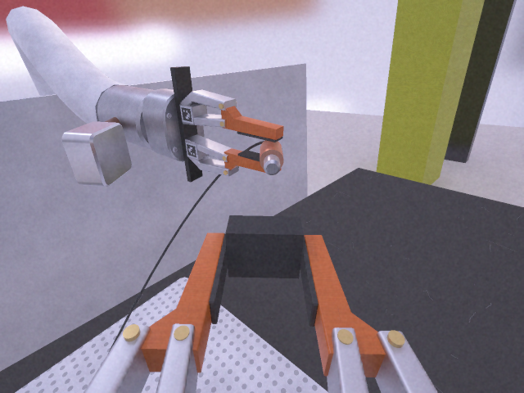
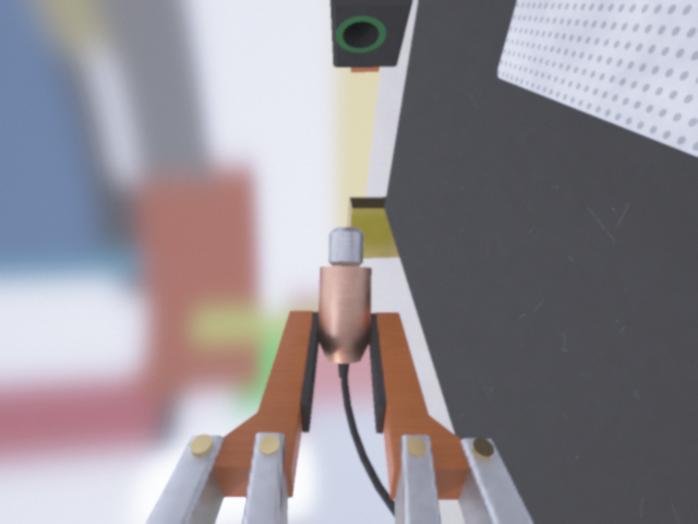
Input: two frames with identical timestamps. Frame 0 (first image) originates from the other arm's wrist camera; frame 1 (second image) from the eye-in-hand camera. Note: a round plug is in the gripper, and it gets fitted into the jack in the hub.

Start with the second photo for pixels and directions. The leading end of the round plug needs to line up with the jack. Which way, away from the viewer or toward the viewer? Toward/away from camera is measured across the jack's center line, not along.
Toward
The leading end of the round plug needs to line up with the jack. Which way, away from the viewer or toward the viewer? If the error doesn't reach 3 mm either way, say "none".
Toward
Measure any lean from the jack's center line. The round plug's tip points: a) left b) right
b
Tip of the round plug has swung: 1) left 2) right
2
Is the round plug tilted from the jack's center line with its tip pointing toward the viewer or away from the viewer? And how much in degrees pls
1° away
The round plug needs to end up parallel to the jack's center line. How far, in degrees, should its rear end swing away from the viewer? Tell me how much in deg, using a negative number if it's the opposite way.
1
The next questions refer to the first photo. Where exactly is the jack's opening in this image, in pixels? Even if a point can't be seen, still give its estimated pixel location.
x=259, y=231
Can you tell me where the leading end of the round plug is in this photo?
x=272, y=168
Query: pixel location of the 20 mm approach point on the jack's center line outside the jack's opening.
x=260, y=210
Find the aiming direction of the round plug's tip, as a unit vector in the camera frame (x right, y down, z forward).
[-0.01, 0.52, -0.85]
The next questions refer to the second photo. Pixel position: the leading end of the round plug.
x=346, y=228
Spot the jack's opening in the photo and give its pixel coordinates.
x=360, y=35
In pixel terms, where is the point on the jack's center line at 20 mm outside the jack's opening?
x=362, y=90
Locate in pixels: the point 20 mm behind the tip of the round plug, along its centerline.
x=345, y=284
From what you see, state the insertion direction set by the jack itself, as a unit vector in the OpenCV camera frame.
[-0.02, -1.00, 0.06]
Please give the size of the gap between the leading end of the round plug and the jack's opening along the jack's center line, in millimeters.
67.2
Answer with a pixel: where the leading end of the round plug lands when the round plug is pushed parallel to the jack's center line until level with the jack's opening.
x=342, y=50
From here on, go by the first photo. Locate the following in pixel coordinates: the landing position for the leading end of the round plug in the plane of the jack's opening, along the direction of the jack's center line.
x=274, y=220
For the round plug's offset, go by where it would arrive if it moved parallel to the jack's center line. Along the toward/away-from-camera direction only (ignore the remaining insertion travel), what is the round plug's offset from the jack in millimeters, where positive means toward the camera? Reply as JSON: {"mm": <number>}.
{"mm": 6.4}
